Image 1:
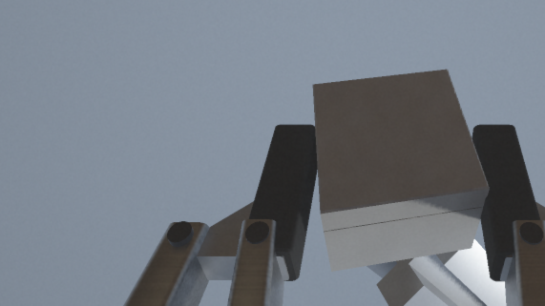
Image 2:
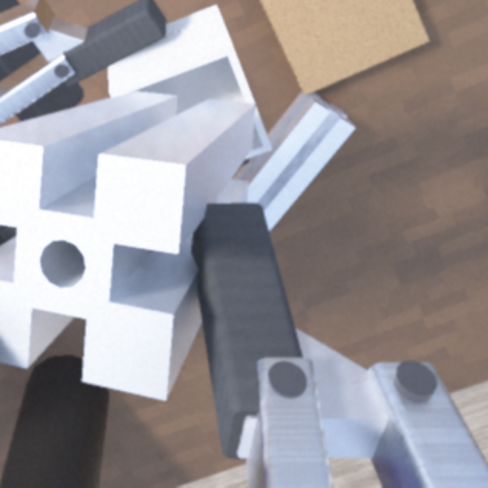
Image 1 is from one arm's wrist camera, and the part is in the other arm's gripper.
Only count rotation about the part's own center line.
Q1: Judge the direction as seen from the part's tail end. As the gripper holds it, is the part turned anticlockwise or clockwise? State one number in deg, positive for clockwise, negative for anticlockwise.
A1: 5
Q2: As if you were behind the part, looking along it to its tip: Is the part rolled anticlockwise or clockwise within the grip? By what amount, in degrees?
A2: 5° clockwise
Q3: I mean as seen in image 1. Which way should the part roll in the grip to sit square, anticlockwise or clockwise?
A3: Clockwise
